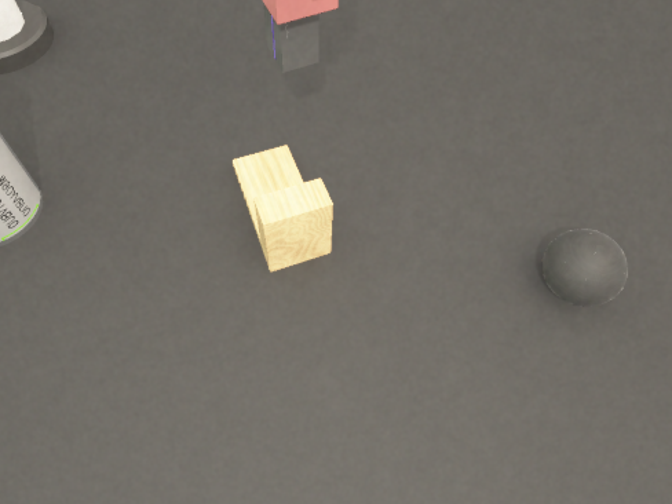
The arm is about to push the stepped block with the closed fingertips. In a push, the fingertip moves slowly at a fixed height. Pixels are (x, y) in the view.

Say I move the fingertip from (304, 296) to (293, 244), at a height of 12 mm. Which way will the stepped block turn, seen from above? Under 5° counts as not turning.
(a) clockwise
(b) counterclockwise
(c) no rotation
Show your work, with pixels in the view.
In the view, it goes mostly up.
The center of mass is at (286, 213). Projected to the push's height, it's at (287, 220).
The push's line passes through the center of mass.
Pushing up, through the center of mass, slides it with almost no turn.
Answer: c
